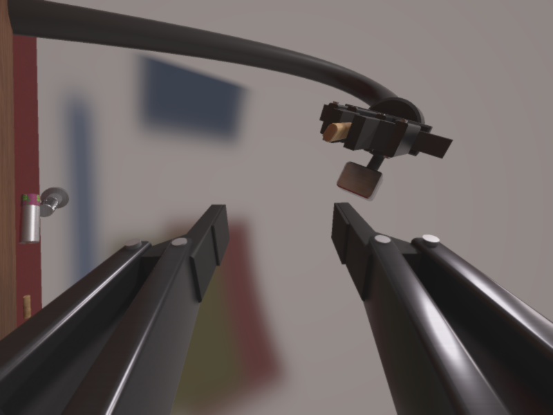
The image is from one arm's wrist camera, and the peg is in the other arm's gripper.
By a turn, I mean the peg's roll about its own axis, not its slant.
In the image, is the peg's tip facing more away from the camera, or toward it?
Toward
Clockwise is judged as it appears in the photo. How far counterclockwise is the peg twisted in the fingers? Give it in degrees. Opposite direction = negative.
-17
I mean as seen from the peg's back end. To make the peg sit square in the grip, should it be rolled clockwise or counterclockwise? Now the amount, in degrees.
Clockwise, 17°
